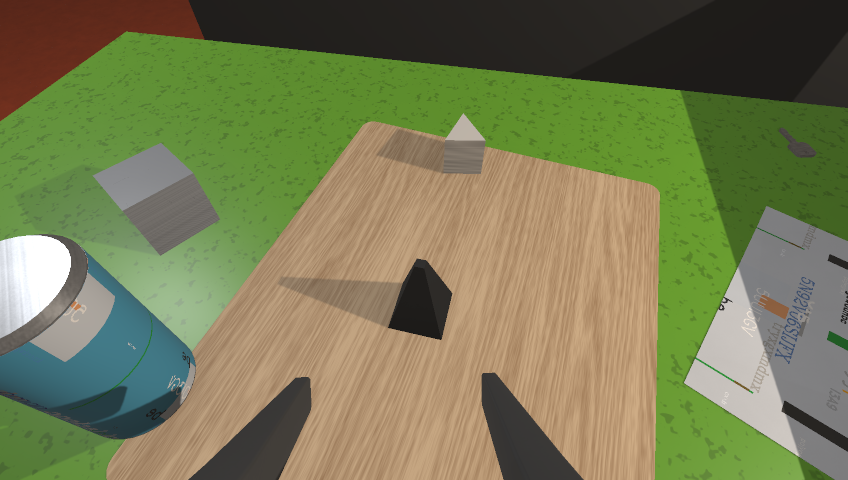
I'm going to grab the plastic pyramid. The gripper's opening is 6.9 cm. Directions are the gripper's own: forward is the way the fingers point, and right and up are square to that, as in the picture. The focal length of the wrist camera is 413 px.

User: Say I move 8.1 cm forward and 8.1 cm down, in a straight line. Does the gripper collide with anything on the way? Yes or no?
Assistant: Yes
